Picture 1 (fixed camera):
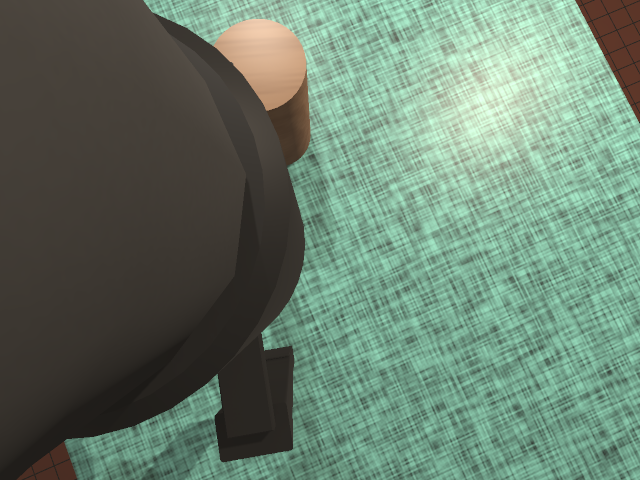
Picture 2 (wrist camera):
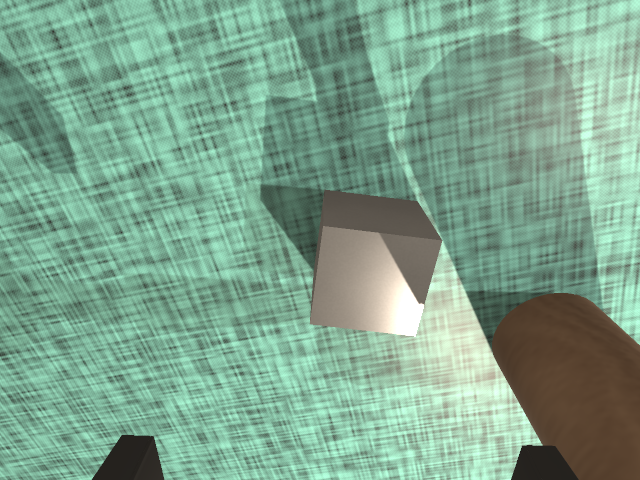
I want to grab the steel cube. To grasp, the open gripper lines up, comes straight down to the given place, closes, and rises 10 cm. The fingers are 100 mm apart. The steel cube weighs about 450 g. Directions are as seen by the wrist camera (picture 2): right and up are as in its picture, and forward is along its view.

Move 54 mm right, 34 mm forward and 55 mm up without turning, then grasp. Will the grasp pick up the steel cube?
No.

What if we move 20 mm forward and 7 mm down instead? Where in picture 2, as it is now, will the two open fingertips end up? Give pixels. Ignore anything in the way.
(184, 446) and (484, 454)

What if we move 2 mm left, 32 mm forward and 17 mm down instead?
(189, 456) and (463, 463)

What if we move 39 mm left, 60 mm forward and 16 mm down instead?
(128, 419) and (356, 425)

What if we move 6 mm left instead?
(138, 459) and (492, 469)
